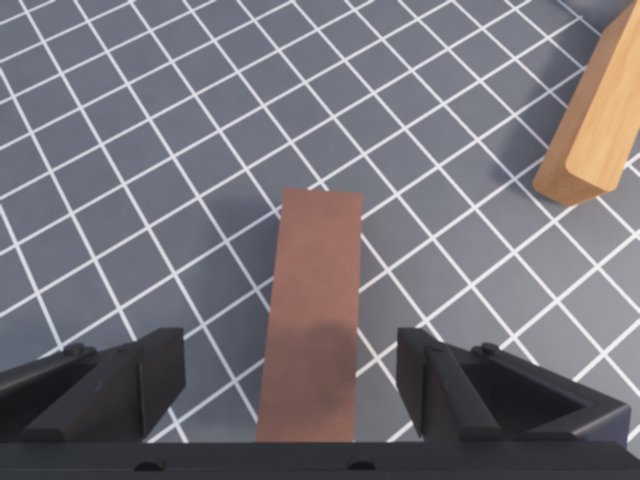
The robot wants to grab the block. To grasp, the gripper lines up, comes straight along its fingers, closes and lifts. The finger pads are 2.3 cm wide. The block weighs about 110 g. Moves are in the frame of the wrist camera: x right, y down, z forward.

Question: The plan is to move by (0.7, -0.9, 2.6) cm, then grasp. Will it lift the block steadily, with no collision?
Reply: Yes

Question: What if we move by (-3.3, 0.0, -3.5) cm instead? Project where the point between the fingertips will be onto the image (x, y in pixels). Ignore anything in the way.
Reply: (137, 418)

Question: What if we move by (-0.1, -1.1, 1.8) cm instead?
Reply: (292, 314)

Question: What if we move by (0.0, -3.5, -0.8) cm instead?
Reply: (288, 263)

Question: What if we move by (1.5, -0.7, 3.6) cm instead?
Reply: (328, 311)

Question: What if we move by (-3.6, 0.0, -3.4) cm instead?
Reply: (128, 415)
